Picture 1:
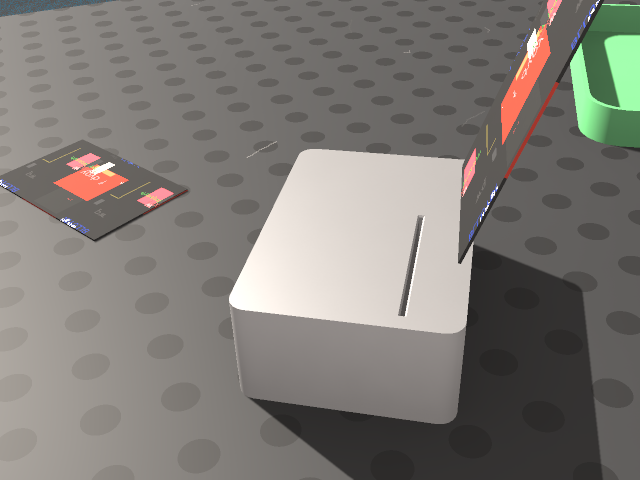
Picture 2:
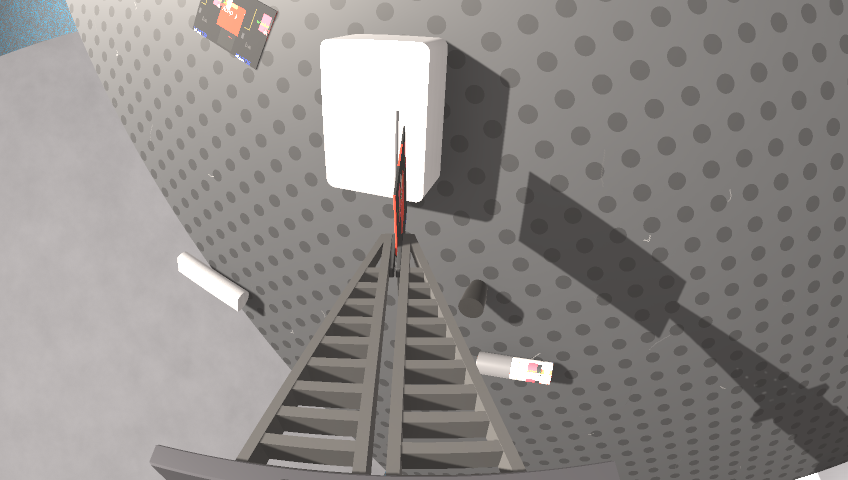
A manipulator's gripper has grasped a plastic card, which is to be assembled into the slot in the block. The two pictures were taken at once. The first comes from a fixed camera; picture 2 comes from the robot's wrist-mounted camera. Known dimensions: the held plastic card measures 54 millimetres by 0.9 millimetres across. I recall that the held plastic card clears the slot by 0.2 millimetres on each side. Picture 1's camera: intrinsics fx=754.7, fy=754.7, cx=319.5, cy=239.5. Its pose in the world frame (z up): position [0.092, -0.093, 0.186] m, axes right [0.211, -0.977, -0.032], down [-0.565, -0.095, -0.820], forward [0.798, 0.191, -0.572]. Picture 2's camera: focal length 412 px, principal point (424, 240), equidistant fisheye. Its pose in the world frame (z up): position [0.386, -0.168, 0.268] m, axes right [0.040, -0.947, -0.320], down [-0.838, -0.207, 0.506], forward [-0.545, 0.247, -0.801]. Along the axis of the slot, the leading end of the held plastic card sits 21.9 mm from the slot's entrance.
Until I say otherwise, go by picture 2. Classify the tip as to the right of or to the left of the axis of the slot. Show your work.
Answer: Tip at (405, 170), slot at (396, 152)
Gap along the axis ≈ 21.9 mm
Pushed straight in, it lands at (417, 157)
Its miss has a component of 21.0 px to the right
Scale that way ≈ 1.49 px/mm
Offset = 21.0 / 1.49 = 14.1 mm
Answer: Right
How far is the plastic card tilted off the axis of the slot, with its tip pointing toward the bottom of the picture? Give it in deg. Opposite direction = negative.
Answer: -1
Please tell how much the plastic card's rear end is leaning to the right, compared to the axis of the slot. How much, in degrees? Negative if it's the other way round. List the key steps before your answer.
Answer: Tip at (405, 170)
50 mm back along its center line: (401, 211)
If it were straight, that would be at (368, 208)
The difference has a component of 30.9 px to the right
At about 1.93 px/mm, that's 30.9 / 1.93 = 16.0 mm
Its rear end leans asin(16.0 / 50) = 19° that way, so its tip points to the left
Answer: 19
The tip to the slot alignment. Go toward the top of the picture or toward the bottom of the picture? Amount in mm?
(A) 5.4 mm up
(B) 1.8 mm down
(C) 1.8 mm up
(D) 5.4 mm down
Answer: C
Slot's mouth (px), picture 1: (412, 261)
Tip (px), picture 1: (461, 210)
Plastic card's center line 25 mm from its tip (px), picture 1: (496, 143)
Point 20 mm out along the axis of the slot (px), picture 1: (415, 209)
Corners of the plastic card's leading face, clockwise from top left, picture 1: (461, 167), (464, 168), (460, 261), (457, 260)
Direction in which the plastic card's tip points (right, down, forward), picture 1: [-0.28, 0.74, 0.60]
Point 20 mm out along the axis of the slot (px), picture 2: (384, 163)
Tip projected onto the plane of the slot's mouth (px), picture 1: (456, 267)
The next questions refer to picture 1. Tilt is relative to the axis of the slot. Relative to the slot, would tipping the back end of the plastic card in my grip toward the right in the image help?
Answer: No
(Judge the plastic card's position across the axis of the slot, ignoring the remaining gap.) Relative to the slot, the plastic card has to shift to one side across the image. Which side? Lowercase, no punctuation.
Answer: left
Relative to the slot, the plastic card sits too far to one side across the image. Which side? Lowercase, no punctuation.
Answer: right
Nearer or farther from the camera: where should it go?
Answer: farther
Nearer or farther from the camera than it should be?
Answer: nearer
